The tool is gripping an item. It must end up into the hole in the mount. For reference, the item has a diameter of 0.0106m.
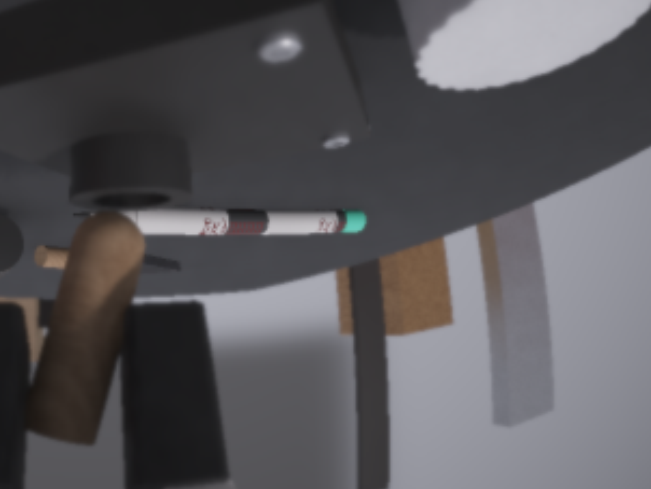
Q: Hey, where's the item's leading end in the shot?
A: [116, 213]
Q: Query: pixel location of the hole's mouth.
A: [131, 200]
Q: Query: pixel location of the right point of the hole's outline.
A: [171, 199]
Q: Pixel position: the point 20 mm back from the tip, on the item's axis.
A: [82, 345]
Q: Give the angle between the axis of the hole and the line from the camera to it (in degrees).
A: 78.7
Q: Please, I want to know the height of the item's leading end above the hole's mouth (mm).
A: 2.0
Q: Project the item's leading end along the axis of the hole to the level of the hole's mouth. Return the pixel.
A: [116, 200]
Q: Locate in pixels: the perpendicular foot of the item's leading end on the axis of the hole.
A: [131, 213]
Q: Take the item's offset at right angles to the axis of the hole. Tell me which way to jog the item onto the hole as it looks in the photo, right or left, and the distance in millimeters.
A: Right, 2.2 millimeters
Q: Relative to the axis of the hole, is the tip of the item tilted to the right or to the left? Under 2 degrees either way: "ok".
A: Right
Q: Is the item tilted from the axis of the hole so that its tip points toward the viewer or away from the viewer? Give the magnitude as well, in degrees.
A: 5.1 degrees away
